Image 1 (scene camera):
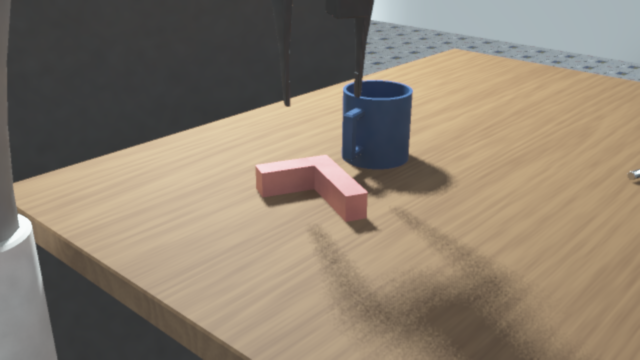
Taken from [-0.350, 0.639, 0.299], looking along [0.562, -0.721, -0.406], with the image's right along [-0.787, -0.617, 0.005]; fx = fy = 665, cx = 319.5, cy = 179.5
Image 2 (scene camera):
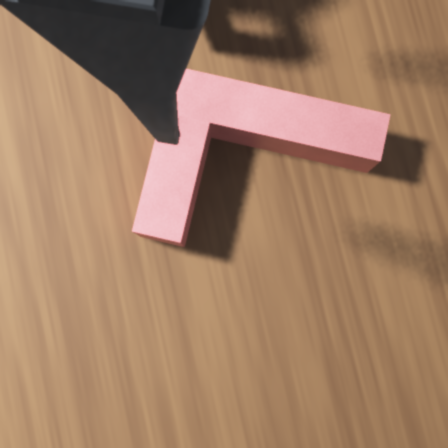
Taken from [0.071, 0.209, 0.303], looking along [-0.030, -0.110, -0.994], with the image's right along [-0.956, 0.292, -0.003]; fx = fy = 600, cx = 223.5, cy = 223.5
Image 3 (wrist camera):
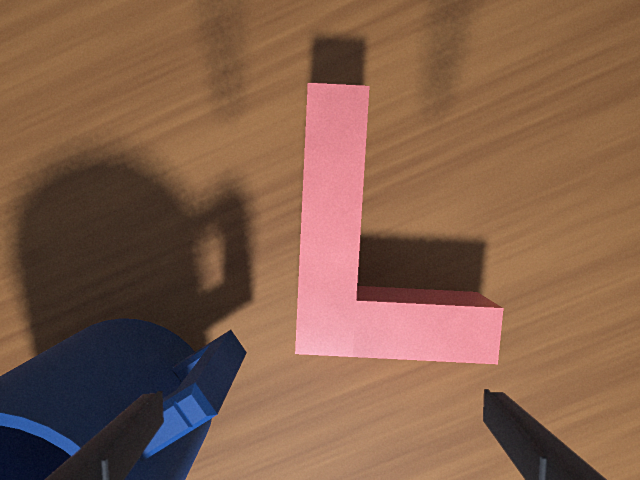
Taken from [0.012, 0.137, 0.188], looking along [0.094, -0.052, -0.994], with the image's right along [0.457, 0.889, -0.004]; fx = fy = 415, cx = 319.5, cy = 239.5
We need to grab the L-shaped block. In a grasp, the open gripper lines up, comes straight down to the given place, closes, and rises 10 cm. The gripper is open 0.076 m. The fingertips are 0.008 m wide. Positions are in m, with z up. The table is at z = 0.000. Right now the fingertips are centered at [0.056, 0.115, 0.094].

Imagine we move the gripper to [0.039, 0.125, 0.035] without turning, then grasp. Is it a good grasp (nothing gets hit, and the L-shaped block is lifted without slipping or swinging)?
No

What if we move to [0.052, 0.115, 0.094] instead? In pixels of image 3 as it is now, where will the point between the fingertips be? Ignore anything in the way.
[314, 390]

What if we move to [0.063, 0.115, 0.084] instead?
[334, 407]
